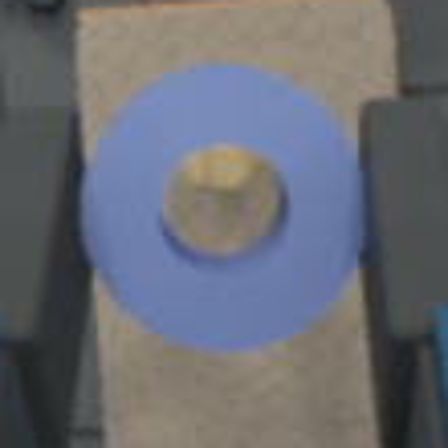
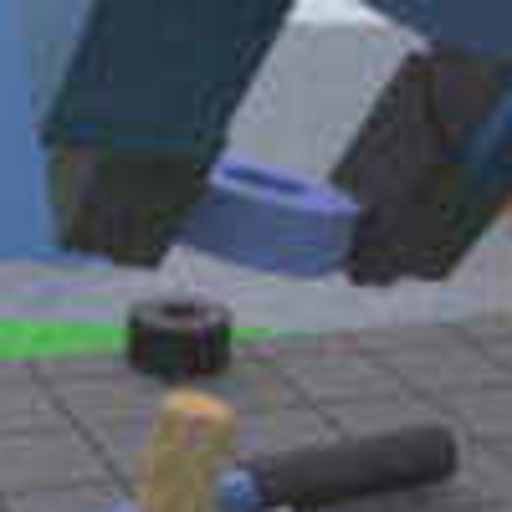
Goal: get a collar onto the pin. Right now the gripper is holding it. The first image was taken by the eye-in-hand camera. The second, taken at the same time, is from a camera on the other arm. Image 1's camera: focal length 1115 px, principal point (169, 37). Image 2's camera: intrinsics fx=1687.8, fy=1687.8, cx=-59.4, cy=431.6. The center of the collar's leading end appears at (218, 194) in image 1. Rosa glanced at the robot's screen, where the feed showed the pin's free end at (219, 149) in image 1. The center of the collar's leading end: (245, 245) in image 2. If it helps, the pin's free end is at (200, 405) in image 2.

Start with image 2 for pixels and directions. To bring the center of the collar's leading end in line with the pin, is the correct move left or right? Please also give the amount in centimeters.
Left, 0.06 cm

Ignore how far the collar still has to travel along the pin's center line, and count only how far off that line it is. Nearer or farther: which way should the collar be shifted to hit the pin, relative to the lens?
Farther

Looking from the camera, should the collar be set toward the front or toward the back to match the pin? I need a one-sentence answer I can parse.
It should be set toward the back.

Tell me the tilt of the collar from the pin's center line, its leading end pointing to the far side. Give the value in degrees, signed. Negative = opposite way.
-1

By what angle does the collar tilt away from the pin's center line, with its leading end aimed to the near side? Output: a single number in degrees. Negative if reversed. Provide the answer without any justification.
1

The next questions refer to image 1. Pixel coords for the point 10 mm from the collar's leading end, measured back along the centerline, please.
(223, 210)

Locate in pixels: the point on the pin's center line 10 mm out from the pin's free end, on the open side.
(219, 159)

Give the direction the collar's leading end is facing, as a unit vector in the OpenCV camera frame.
[-0.01, -0.02, 1.00]

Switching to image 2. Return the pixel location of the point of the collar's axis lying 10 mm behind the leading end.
(264, 181)

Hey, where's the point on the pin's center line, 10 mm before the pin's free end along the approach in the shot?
(215, 346)

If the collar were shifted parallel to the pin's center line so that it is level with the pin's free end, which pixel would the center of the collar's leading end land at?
(204, 409)

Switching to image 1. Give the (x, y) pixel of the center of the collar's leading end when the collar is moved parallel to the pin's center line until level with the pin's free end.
(219, 162)
